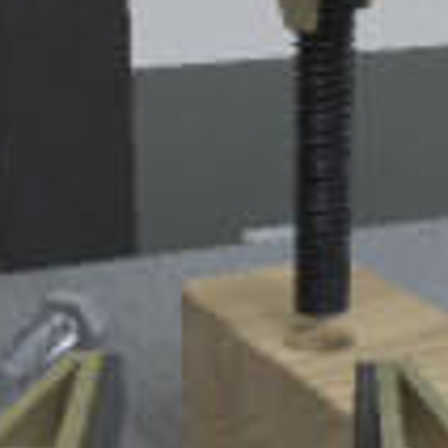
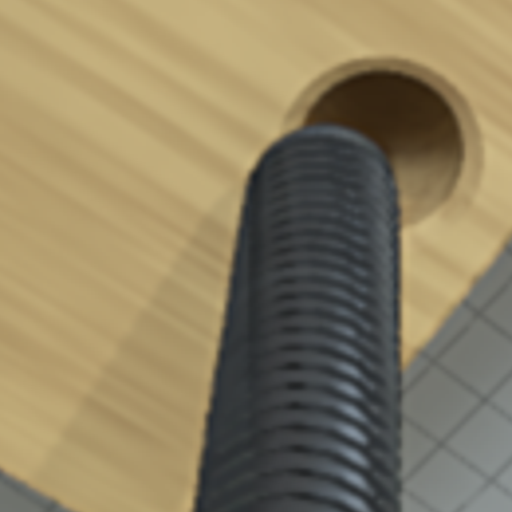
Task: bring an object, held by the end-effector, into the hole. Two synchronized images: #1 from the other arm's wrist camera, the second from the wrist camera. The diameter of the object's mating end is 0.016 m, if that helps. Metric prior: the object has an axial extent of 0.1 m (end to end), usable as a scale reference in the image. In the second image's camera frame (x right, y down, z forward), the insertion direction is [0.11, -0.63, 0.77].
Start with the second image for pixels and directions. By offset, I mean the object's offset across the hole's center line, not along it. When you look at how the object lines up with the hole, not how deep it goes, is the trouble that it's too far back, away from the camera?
Yes
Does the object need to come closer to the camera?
Yes.
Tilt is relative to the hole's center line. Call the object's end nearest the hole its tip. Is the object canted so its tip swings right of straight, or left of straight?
Left
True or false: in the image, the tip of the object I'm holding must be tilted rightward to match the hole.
True
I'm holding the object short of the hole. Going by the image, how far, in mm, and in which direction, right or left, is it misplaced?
5 mm, left
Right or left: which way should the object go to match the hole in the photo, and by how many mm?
Right, 5 mm
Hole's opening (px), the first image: [315, 338]
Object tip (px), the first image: [321, 308]
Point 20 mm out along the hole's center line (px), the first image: [318, 267]
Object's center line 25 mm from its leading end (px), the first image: [322, 220]
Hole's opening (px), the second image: [379, 160]
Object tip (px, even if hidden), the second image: [322, 197]
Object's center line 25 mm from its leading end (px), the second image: [312, 314]
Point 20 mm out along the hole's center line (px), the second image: [368, 245]
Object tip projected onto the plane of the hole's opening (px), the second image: [327, 170]
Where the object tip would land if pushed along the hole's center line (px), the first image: [320, 331]
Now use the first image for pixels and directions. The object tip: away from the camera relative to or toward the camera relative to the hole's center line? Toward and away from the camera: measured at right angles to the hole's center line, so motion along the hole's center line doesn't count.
Away
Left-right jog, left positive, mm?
1 mm
